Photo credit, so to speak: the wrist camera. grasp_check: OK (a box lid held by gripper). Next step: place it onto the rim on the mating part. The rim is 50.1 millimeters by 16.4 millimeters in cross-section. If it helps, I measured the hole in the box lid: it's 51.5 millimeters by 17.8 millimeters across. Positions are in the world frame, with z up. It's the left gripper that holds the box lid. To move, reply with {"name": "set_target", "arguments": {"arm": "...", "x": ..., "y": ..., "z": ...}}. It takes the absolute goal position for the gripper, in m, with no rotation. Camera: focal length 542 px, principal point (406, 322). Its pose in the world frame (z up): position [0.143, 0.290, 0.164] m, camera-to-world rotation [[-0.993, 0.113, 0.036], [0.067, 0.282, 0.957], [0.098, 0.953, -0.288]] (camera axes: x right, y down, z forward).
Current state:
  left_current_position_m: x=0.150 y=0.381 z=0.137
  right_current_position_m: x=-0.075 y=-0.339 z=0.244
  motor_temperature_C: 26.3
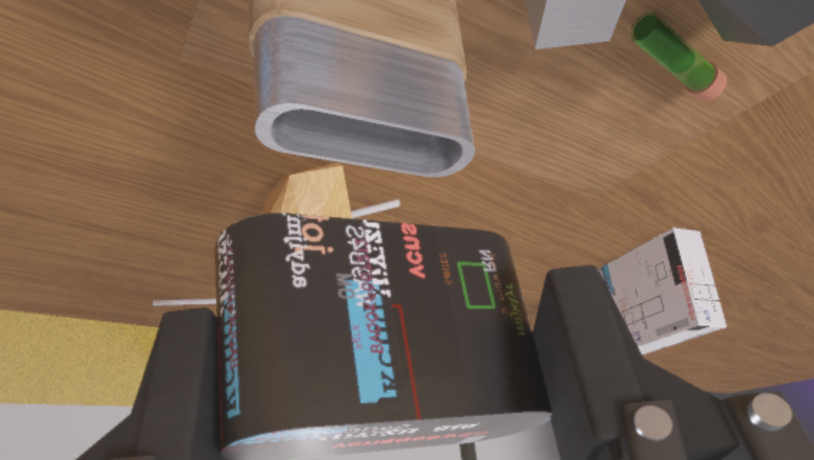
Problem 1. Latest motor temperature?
26.3 C
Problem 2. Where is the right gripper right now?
x=-0.075 y=-0.339 z=0.244
